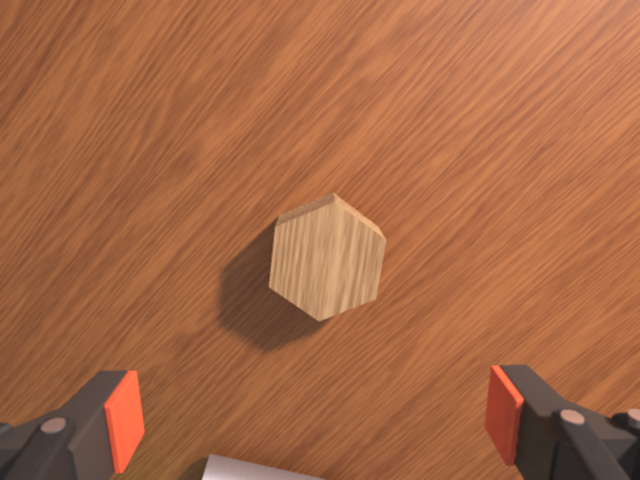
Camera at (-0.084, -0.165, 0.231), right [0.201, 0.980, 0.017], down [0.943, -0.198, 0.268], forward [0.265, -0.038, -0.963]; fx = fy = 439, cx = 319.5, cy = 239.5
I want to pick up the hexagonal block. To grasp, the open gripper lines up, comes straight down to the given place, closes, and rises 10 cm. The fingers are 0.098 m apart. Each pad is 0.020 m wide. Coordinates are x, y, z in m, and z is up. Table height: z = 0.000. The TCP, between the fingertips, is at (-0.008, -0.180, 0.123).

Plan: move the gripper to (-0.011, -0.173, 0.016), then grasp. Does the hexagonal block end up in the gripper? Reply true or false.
true
